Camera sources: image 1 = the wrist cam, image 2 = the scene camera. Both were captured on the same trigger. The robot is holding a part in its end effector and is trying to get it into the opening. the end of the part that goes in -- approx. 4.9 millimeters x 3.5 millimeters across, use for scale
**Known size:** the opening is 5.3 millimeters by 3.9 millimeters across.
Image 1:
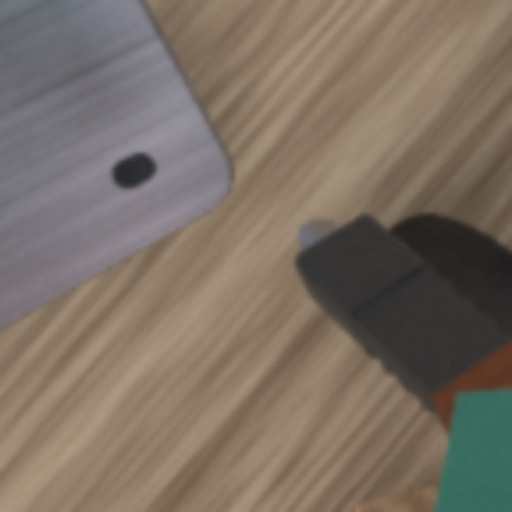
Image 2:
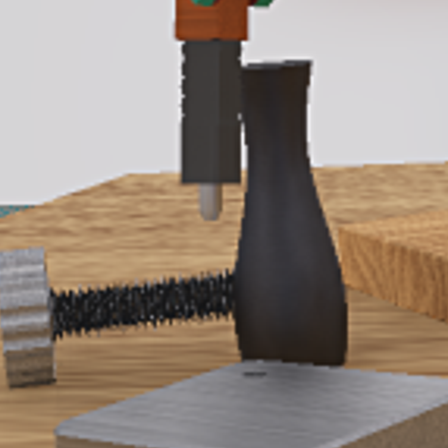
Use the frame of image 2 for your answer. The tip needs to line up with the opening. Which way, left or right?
right
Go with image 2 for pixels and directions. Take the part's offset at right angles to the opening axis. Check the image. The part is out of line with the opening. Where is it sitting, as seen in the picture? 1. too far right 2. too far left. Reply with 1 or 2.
2
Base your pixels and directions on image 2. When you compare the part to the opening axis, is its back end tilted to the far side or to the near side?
far side
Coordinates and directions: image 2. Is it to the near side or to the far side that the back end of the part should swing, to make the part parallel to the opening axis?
near side
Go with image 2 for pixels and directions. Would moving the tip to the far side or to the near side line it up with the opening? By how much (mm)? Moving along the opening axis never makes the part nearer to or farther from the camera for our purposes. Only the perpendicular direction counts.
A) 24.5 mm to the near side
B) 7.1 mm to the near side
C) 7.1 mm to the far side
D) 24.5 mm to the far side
B
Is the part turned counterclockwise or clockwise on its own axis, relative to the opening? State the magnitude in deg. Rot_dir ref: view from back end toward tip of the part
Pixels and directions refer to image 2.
0.0 degrees
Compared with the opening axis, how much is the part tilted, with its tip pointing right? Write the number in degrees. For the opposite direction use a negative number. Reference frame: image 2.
-5.5
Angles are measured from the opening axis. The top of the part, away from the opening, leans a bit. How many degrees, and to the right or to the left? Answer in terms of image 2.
5.5° to the right
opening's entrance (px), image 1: [134, 171]
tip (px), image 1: [310, 228]
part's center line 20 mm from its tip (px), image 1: [411, 321]
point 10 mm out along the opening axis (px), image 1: [167, 201]
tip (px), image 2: [210, 220]
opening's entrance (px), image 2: [254, 374]
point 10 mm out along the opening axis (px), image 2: [249, 321]
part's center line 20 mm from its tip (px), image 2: [211, 112]
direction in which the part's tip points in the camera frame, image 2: [-0.01, 1.00, -0.03]
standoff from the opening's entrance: 28.3 mm
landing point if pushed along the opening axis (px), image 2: [223, 369]
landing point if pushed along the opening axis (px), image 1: [204, 142]
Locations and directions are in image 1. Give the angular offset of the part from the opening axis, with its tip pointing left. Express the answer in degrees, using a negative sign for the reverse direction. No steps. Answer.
2.2
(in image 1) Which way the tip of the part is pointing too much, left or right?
It points too much to the left.
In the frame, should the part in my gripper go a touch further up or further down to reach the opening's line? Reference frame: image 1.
down
